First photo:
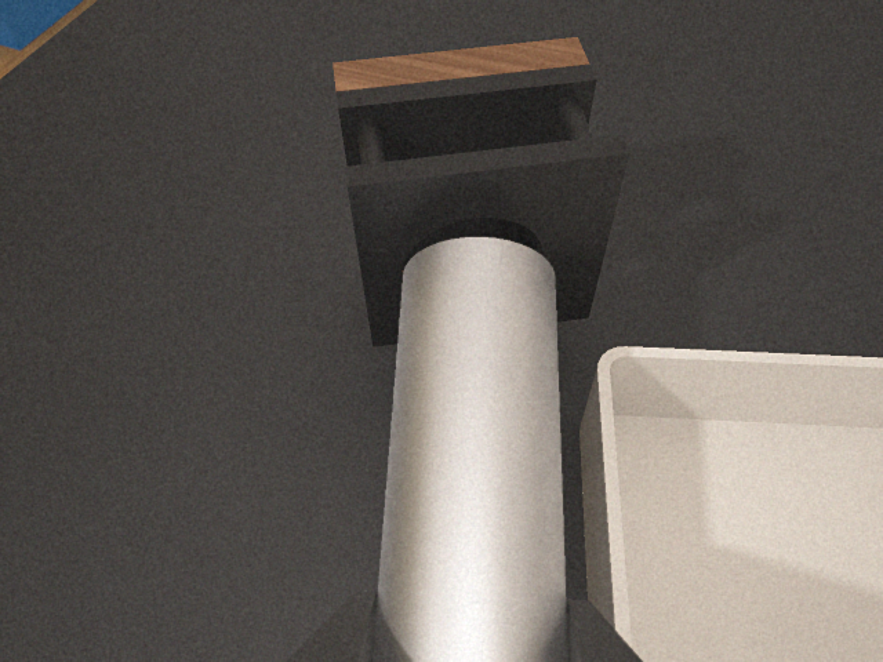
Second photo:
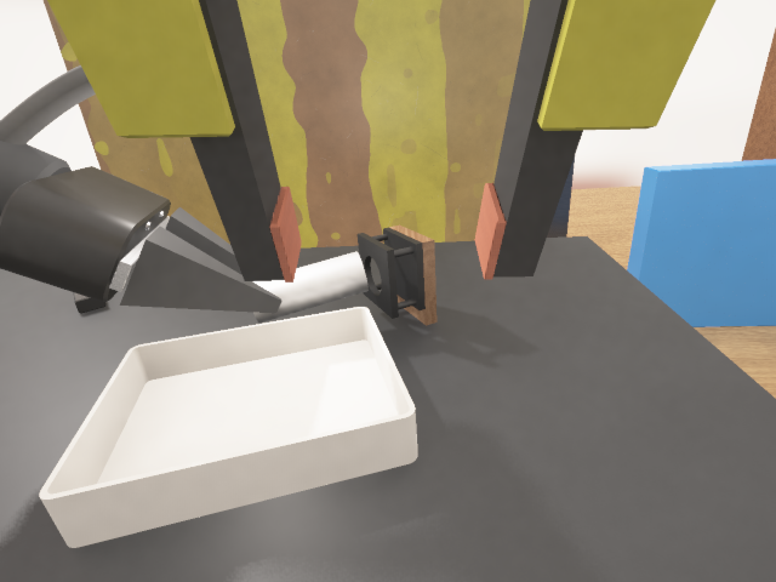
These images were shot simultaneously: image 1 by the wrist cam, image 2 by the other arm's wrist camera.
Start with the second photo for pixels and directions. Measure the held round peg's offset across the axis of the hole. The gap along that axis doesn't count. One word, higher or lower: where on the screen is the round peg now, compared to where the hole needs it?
higher

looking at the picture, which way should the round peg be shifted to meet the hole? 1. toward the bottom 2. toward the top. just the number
1

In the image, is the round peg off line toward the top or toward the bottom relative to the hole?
Toward the top

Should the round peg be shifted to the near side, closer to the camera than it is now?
No

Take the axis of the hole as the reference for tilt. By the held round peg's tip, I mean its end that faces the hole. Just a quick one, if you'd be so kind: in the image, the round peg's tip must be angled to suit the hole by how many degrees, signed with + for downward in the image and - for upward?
+2°

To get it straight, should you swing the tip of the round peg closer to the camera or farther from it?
farther
